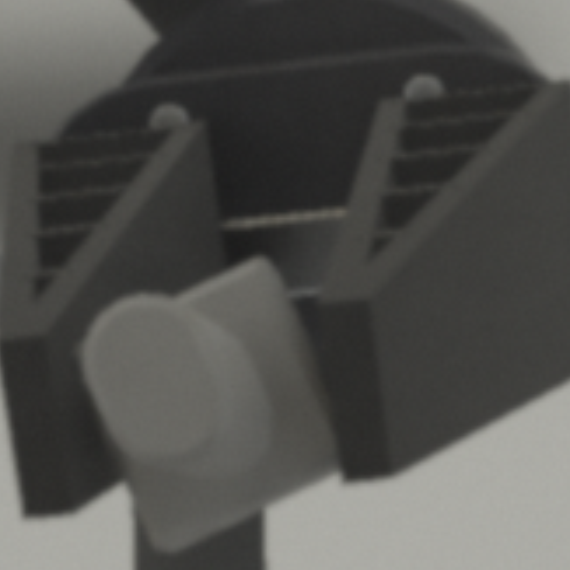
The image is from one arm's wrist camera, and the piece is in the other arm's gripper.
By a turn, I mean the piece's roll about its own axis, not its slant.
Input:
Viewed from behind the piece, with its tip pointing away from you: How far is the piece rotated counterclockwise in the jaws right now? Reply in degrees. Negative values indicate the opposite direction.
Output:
-19
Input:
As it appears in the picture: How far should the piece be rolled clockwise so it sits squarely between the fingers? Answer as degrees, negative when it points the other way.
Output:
19
